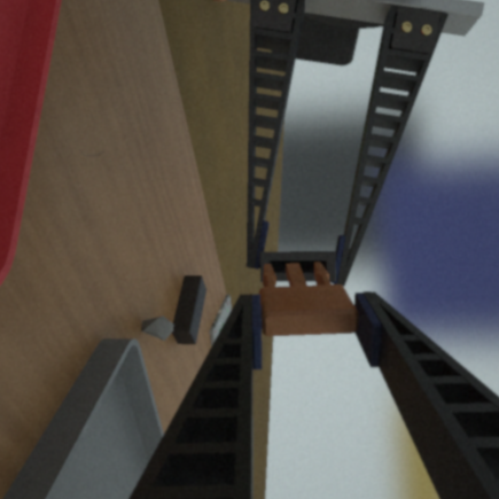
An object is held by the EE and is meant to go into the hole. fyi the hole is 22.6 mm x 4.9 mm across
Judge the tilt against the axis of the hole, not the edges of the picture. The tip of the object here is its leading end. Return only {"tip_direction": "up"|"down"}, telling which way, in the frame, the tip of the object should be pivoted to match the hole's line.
{"tip_direction": "down"}

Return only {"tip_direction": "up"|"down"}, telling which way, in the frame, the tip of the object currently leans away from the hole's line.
{"tip_direction": "up"}

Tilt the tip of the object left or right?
Right

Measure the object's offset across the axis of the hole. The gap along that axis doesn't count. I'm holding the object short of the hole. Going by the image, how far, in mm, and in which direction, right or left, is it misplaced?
2 mm, left
